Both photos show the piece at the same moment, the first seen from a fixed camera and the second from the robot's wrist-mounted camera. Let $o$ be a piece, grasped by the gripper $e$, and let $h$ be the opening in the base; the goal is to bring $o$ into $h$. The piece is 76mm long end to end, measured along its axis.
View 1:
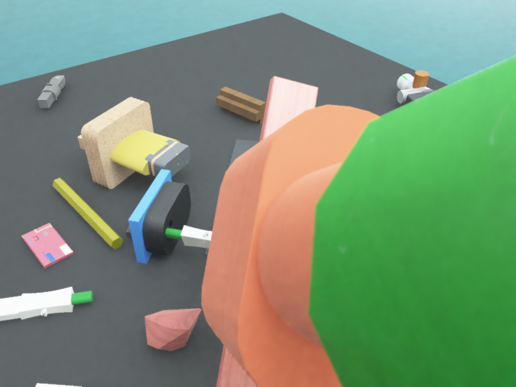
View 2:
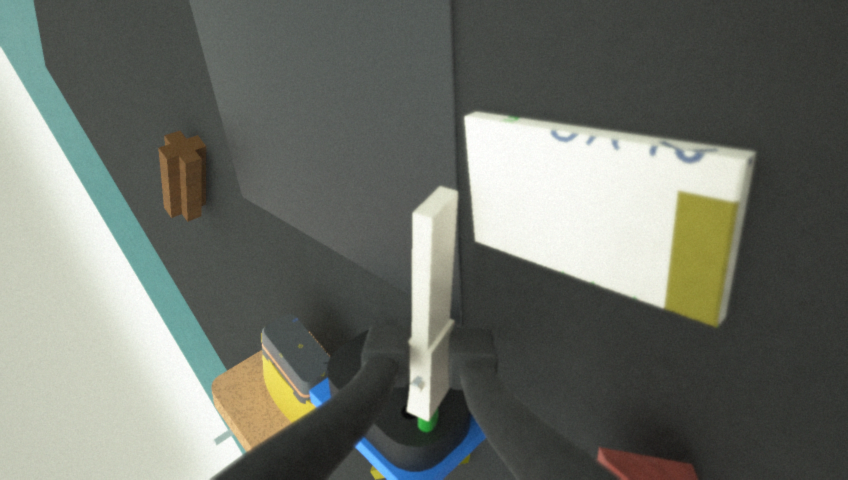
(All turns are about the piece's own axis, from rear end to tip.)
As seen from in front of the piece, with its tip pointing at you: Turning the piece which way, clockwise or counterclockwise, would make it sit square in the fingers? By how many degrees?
clockwise, 26 deg
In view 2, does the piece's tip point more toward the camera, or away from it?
away
